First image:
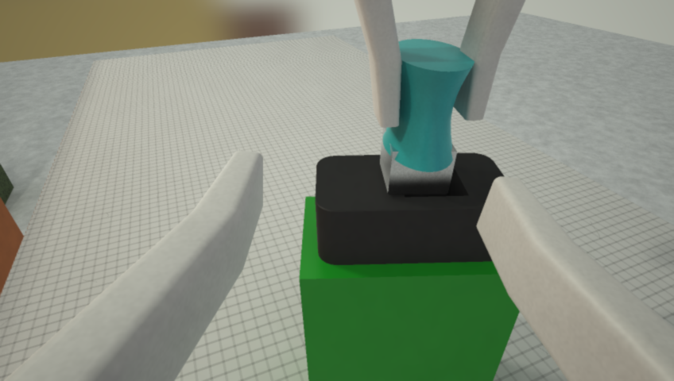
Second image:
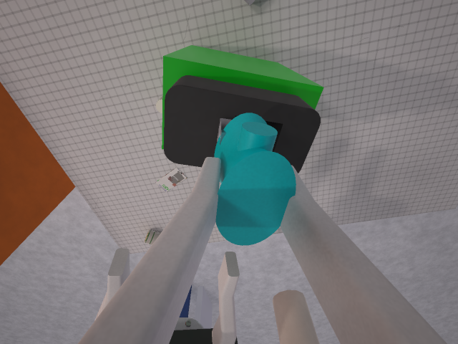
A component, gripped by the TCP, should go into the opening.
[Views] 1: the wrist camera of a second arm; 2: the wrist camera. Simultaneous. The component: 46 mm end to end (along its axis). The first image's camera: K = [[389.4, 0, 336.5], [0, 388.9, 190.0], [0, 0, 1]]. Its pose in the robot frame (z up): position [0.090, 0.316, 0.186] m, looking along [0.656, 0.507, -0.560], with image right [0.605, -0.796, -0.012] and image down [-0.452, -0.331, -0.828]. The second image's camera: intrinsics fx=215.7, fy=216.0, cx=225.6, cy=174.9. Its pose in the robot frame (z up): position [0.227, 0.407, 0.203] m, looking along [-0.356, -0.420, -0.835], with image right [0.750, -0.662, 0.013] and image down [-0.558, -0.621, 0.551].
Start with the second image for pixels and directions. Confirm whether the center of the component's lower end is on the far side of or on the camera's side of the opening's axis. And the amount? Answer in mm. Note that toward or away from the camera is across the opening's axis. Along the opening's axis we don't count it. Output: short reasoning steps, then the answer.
The second image: leading end at x=238, y=141, opening at x=253, y=142
The first image: leading end at x=411, y=179, opening at x=429, y=179
Let g be the gap along the axis, d the offset away from the second image's camera, and s the offset to the right in the second image
s ≈ -6.7 mm
In the second image it looks -2.3 mm out along the axis: 0.44 g + 0.9 d + 0.07 s = -2.3
In the first image it looks -0.9 mm out along the axis: 0.85 g - 0.4 d + 0.34 s = -0.9
Solving: g = 0.5 mm, d = -2.3 mm
Answer: camera's side, 2.3 mm
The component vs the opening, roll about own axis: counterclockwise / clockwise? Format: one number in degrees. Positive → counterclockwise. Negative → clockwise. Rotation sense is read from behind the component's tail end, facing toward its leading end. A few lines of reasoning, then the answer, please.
Across its leading end, its midline runs from x=218, y=139 to x=259, y=144
Matched to the opening, that would run from x=218, y=138 to x=259, y=144
So it's rolled about 1° counterclockwise
Answer: 1
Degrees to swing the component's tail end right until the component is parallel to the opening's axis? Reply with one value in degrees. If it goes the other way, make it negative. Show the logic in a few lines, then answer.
Leading end at x=238, y=141
30 mm back along its center line: x=247, y=176
If it were straight, that would be at x=244, y=176
The difference has a component of 2.9 px right
At about 2.75 px/mm, that's 2.9 / 2.75 = 1.1 mm
Its tail end leans asin(1.1 / 30) = 2° that way, so its leading end points left
Answer: -2
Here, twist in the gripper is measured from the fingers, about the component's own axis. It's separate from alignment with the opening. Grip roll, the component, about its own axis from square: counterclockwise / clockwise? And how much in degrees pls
clockwise, 3°
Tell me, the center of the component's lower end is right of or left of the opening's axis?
left
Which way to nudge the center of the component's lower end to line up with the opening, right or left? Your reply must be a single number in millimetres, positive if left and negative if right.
-6.7
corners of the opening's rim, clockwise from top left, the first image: x=395, y=164, x=451, y=163, x=469, y=195, x=404, y=197
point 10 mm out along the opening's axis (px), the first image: x=433, y=155
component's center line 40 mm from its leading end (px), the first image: x=428, y=72
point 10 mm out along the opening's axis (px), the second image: x=256, y=151
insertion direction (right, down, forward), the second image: [-0.01, -0.55, 0.83]
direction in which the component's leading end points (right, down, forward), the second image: [-0.05, -0.55, 0.83]
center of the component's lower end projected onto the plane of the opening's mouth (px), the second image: x=238, y=141
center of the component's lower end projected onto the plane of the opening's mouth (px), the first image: x=411, y=180
